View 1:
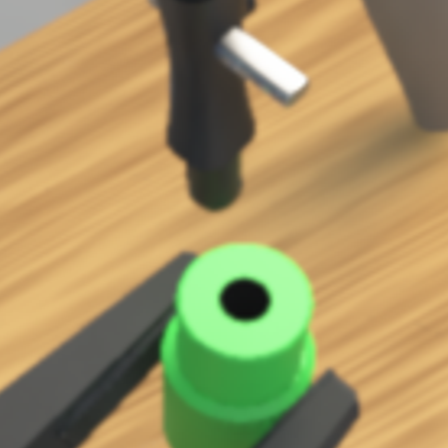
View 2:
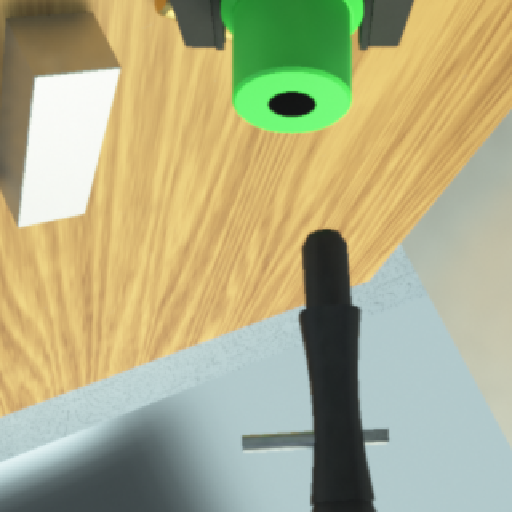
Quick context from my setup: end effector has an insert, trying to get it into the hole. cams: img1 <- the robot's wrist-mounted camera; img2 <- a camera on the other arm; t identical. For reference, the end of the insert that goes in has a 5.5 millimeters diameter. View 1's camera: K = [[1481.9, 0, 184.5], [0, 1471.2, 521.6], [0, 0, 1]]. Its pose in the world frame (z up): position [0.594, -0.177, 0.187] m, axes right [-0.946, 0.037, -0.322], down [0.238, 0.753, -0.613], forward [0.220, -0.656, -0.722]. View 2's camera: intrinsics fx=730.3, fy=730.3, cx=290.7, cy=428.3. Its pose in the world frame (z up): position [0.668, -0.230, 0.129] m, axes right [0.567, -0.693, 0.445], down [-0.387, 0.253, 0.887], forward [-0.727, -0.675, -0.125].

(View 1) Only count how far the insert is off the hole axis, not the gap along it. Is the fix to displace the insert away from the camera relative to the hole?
No
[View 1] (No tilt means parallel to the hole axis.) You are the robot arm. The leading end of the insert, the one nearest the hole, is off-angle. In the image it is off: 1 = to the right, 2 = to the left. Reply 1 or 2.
1
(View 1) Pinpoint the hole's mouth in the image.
(245, 299)
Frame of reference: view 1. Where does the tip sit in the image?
(215, 195)
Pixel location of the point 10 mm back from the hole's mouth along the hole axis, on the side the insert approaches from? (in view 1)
(250, 249)
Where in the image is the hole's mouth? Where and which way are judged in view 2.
(291, 104)
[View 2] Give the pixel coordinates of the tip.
(323, 236)
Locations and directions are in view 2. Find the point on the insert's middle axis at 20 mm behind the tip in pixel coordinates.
(335, 400)
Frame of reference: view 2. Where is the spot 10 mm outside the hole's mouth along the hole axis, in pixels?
(292, 182)
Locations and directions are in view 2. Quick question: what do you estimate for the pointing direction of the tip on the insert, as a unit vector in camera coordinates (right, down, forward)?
[-0.06, -0.99, 0.15]
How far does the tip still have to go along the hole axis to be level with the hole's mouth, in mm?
17 mm
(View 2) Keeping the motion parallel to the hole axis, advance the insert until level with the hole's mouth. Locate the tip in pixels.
(323, 96)
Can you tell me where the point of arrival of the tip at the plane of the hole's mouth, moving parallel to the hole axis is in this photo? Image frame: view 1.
(209, 288)
